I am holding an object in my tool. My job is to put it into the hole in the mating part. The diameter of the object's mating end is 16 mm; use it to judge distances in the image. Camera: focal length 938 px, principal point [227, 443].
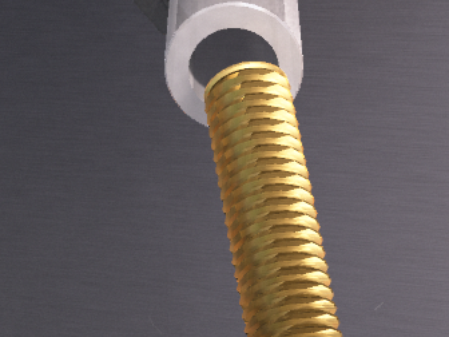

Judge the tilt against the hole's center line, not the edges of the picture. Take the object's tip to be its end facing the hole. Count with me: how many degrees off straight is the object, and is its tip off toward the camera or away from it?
22 degrees, toward the camera.
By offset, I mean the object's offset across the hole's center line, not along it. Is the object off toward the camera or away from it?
away
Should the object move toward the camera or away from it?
toward
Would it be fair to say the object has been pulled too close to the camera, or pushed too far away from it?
pushed
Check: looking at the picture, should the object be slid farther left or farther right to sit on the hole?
Farther left
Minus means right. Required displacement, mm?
2.1 mm
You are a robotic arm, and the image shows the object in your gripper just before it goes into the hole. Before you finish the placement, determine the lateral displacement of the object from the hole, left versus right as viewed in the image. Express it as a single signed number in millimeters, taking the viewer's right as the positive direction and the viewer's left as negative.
+2.1 mm
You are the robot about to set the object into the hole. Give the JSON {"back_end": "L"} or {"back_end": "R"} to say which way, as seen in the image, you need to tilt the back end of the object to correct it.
{"back_end": "L"}
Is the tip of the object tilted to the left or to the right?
The tip is tilted to the left.
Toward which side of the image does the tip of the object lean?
Left
